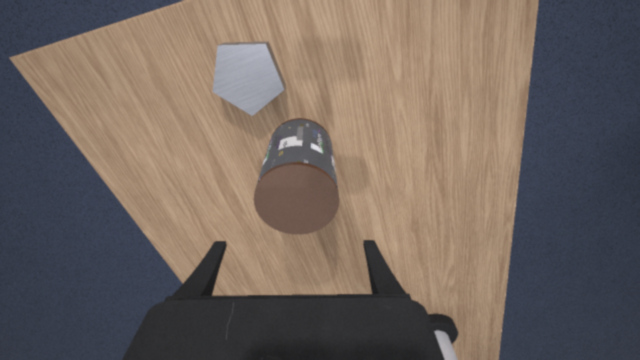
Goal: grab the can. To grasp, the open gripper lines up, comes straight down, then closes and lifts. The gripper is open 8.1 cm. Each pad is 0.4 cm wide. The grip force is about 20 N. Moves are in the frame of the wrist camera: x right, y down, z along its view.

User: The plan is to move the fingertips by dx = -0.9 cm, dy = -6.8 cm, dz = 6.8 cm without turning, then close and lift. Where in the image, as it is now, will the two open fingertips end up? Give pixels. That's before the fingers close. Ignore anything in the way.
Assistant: (241, 142) and (339, 142)

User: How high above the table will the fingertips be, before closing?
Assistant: 9.4 cm

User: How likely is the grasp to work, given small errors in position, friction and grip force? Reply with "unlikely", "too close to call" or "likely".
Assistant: unlikely
